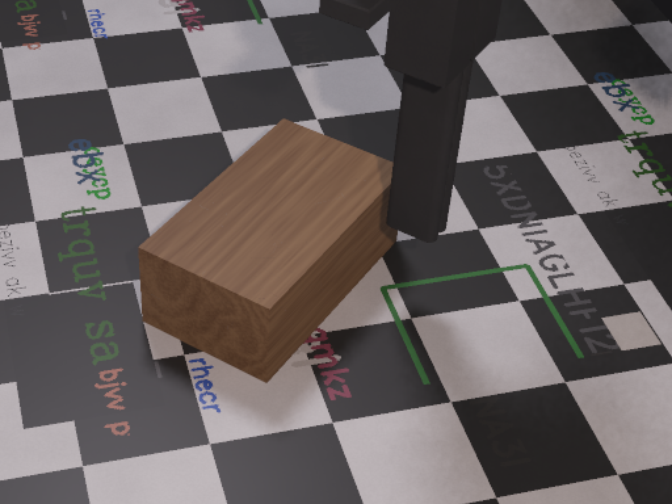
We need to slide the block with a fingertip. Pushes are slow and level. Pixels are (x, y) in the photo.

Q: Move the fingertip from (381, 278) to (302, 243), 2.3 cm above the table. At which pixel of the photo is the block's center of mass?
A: (275, 243)

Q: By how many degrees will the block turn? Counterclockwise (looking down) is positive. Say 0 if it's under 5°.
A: 0
